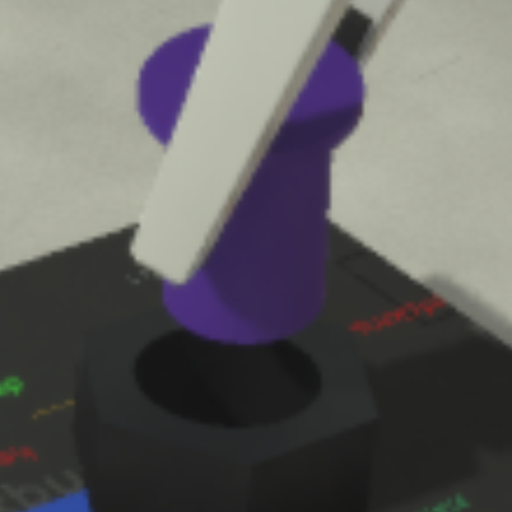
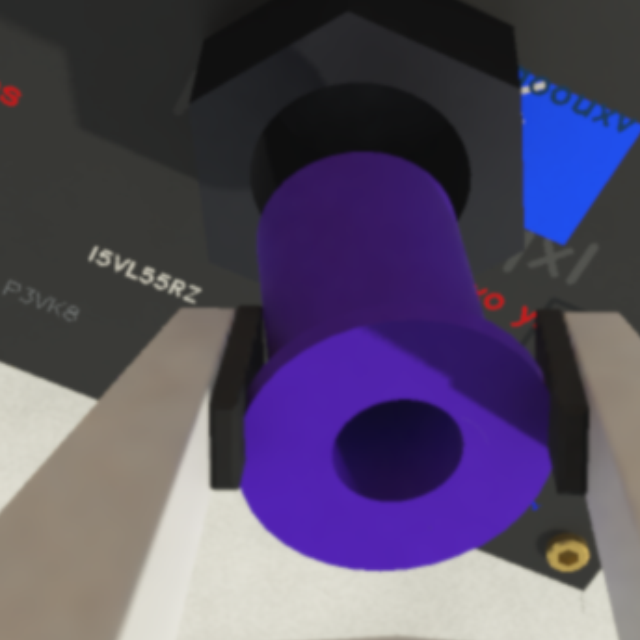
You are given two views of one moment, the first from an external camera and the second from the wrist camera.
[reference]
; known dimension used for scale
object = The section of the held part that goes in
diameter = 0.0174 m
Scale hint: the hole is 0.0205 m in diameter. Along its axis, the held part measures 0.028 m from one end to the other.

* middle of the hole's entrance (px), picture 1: [227, 375]
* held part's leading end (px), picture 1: [243, 292]
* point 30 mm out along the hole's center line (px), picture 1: [251, 137]
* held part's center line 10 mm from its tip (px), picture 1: [246, 219]
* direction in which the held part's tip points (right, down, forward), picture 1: [0.05, 0.75, 0.66]
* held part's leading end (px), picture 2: [356, 237]
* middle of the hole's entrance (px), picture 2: [360, 178]
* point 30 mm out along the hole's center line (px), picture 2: [351, 386]
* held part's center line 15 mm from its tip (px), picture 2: [377, 344]
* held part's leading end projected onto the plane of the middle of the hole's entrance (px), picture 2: [359, 171]
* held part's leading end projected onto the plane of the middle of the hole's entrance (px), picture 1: [235, 377]

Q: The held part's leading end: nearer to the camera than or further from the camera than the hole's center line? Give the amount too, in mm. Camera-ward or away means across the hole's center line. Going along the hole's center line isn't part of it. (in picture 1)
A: 0 mm

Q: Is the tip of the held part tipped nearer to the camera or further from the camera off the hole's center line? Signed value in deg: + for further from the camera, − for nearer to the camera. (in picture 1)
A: +7

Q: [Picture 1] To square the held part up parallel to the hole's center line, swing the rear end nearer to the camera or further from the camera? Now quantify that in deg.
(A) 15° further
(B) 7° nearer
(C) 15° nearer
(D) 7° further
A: D

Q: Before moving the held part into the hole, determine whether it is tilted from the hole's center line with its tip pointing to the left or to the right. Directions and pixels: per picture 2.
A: left

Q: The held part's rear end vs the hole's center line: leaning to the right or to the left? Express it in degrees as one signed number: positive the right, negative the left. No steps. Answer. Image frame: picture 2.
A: +8
